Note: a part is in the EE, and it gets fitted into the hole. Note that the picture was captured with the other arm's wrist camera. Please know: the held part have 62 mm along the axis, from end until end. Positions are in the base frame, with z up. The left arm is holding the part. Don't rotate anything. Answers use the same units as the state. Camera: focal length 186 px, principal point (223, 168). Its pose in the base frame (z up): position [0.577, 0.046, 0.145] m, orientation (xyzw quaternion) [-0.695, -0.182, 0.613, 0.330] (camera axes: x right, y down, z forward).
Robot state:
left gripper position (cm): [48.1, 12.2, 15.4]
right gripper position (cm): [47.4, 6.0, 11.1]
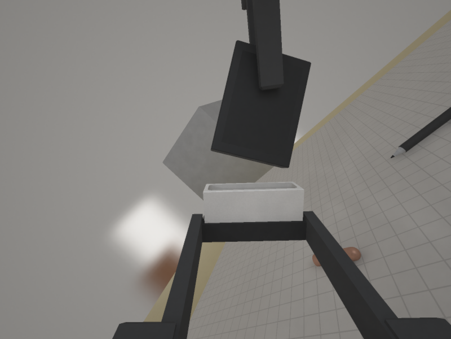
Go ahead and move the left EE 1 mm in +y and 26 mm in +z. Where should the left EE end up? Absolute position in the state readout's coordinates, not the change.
[48.1, 12.3, 18.0]
